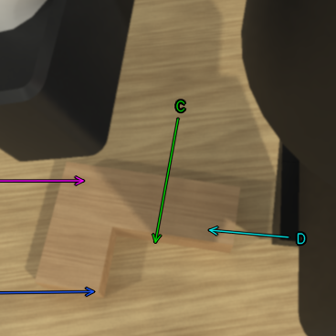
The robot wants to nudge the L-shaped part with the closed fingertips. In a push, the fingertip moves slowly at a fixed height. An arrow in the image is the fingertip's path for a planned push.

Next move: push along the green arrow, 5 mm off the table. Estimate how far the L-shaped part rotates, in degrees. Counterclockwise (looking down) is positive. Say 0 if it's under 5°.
-19
